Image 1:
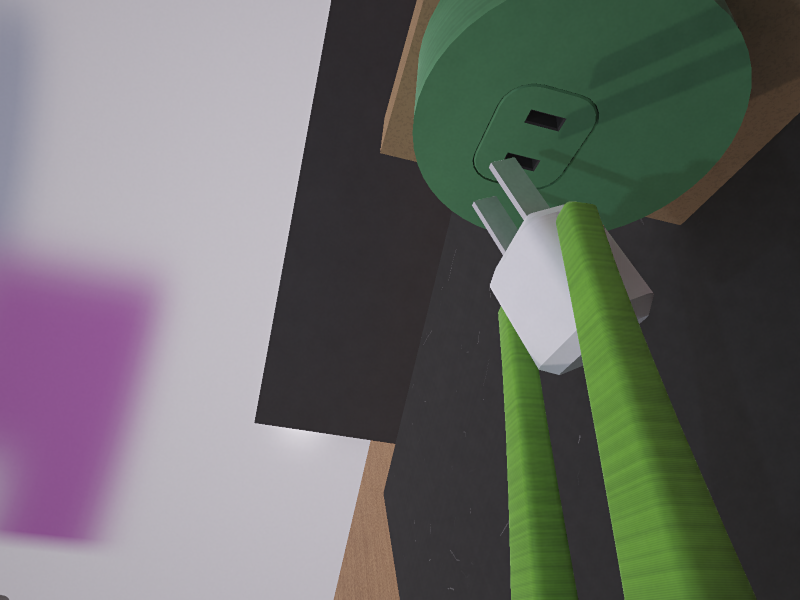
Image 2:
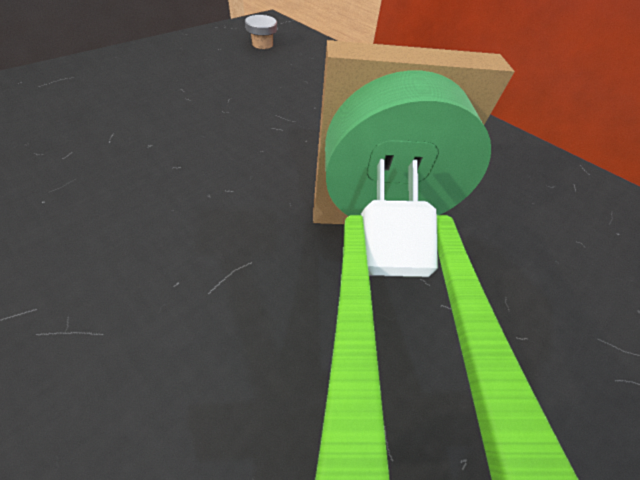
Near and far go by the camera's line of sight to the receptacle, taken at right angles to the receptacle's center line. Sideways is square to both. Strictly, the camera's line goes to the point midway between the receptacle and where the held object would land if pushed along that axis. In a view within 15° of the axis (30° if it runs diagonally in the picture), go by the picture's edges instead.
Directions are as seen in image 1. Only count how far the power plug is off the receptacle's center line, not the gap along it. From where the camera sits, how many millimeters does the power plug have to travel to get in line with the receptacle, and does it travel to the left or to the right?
9.8 mm, to the right
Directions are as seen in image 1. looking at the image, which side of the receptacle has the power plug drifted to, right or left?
left
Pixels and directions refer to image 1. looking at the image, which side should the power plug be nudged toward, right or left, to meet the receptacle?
right
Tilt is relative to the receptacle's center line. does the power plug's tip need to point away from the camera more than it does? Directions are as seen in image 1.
yes
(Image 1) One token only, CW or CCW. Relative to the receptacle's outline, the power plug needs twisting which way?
CW
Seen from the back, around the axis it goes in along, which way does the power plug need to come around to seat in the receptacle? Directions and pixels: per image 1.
Clockwise
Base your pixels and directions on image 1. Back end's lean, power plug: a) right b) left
a
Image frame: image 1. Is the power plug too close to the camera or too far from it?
Too far
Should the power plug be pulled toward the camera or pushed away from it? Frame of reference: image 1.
pulled
